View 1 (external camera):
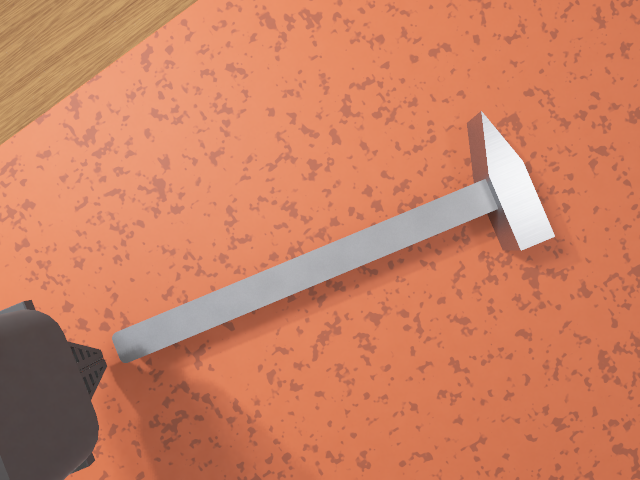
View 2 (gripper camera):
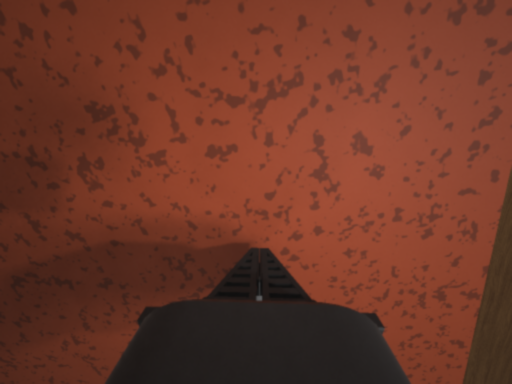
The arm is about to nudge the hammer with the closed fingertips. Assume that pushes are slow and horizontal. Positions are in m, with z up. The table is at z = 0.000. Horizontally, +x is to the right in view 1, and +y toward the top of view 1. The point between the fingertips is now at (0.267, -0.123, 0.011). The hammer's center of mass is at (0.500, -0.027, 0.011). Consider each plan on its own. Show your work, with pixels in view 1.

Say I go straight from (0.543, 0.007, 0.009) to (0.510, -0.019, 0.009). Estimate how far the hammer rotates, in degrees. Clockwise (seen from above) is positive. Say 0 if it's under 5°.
Center of mass: (473, 205)
Path: (539, 151) to (487, 193)
The line of the push goes through the center of mass.
That leaves almost no lever to turn it.
Answer: 0

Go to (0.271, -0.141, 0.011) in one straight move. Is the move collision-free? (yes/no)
Path of the gripper's tip: (95, 361) to (100, 391)
Height above the table: 0.011 m to 0.011 m
Nothing is in the way.
Answer: yes

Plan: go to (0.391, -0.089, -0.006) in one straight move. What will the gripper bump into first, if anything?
Path of the gripper's tip: (95, 361) to (299, 301)
Height above the table: 0.011 m to -0.006 m
After 0.012 m, a finger hits the hammer at (115, 348).
Answer: The hammer

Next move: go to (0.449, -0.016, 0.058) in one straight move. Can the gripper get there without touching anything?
Path of the gripper's tip: (95, 361) to (409, 171)
Height above the table: 0.011 m to 0.058 m
After 0.012 m, a finger hits the hammer at (113, 343).
Answer: No

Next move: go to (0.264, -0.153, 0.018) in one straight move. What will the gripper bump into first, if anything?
Path of the gripper's tip: (95, 361) to (82, 415)
Height above the table: 0.011 m to 0.018 m
Nothing is in the way.
Answer: Nothing
